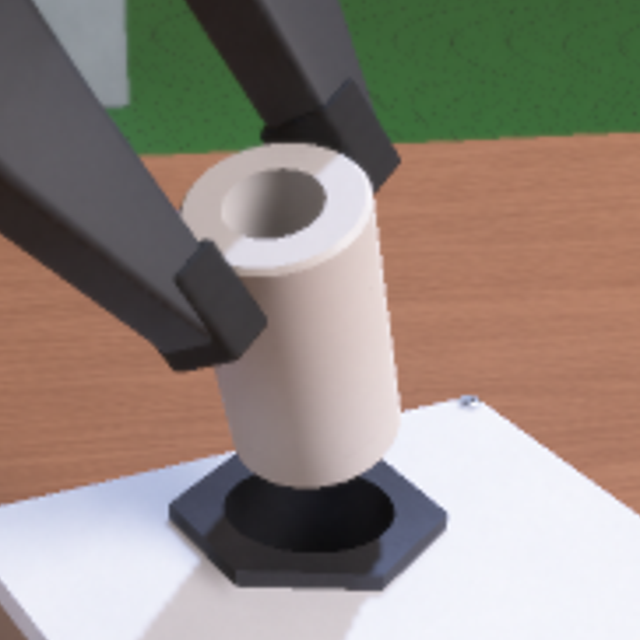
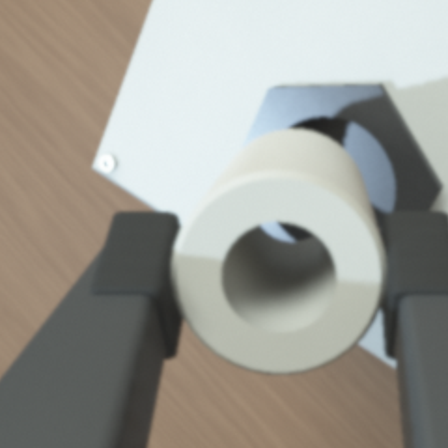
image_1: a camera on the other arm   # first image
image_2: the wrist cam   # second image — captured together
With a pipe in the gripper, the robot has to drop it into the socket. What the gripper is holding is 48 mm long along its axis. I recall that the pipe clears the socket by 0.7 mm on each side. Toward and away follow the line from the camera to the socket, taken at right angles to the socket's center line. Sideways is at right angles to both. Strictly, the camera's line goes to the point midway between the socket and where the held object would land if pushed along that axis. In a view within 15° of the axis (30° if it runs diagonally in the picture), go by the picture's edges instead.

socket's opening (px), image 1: (309, 508)
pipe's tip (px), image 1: (316, 423)
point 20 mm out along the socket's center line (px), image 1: (313, 410)
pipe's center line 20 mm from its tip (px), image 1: (299, 339)
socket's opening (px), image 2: (326, 186)
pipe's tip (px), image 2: (293, 203)
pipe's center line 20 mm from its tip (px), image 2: (288, 227)
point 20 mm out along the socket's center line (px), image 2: (292, 206)
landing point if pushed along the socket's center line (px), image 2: (322, 186)
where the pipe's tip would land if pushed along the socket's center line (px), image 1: (312, 505)

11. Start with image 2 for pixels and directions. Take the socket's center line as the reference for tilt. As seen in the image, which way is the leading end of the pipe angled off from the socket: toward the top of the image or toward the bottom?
top

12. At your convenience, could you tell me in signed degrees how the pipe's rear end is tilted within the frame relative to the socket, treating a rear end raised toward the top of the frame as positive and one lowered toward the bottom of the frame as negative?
-10°

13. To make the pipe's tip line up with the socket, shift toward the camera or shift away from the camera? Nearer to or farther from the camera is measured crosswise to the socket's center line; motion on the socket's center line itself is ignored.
toward

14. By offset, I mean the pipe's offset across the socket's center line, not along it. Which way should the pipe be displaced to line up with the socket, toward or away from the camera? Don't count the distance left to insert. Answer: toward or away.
toward

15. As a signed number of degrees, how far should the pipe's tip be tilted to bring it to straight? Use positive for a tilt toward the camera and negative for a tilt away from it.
+19°

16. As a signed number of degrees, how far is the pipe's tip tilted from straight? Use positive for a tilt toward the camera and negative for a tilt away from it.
-19°
